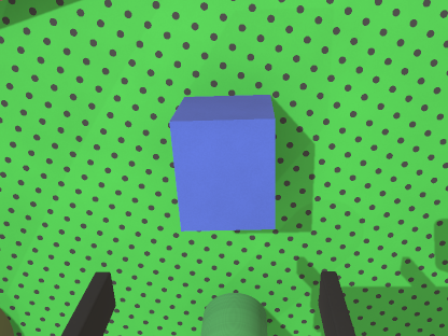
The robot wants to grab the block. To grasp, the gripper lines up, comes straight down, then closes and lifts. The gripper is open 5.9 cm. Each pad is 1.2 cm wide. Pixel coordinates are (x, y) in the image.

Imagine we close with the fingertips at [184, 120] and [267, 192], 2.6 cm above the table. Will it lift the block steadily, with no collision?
No.
